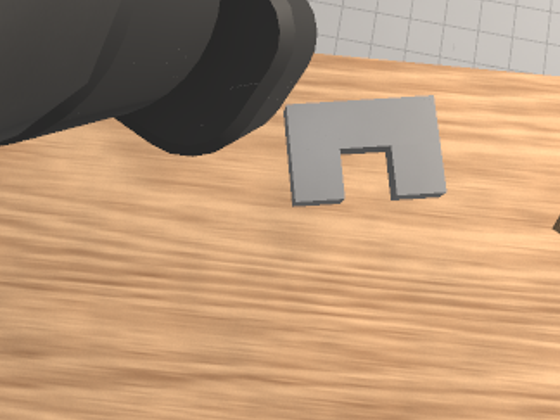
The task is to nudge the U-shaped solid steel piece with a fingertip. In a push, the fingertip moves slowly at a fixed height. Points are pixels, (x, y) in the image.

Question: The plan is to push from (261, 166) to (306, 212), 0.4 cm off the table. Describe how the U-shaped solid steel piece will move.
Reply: It slides, and turns counterclockwise by about 25° (seen from above).
